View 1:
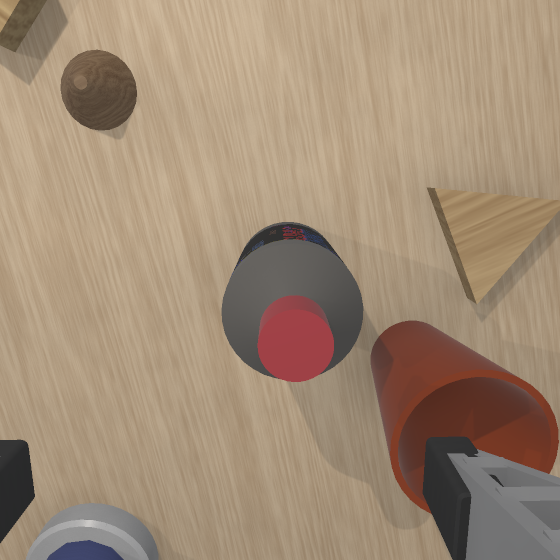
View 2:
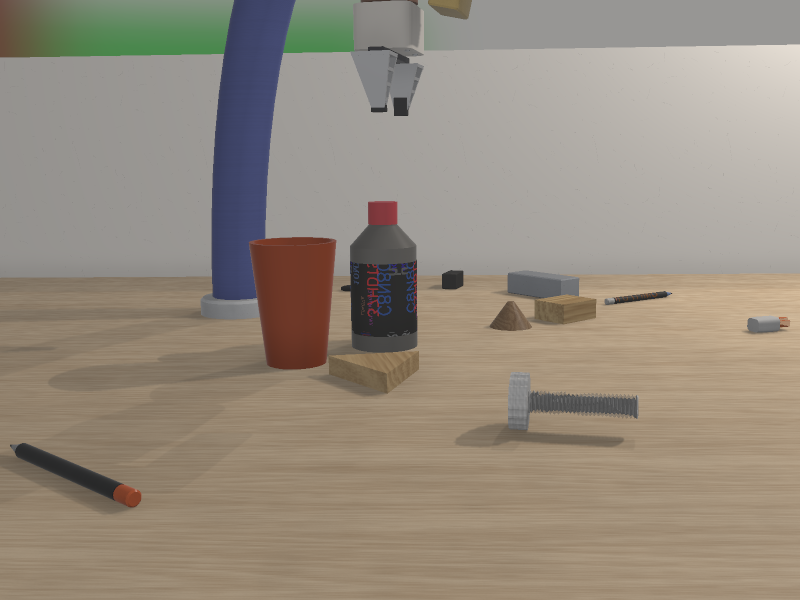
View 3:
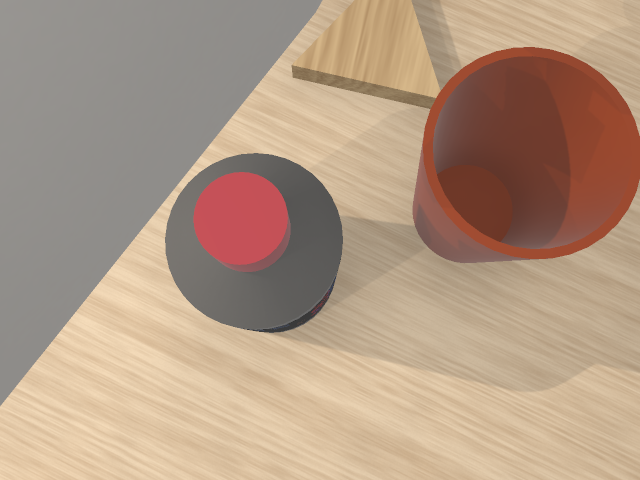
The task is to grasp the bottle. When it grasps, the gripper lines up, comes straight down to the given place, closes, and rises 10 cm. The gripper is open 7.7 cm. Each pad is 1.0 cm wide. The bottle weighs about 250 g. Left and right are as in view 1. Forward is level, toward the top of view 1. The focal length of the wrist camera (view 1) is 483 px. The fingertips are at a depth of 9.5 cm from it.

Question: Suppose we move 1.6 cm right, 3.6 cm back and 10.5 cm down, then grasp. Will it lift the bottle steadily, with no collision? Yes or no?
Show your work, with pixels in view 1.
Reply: Open fingertips: (201, 397) and (382, 396)
Their height above the table: 11.6 cm
Way in: clear.
Between the pads: nothing. They close 1.1 cm to the side of it.
Answer: No
